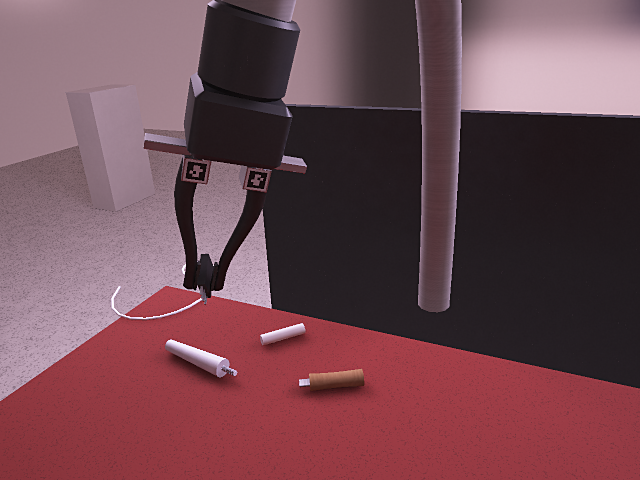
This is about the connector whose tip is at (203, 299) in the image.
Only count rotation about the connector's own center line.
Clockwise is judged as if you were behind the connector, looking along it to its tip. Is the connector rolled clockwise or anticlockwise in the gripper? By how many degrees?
Clockwise, 22.3°
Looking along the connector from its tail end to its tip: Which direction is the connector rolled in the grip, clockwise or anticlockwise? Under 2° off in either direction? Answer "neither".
Clockwise
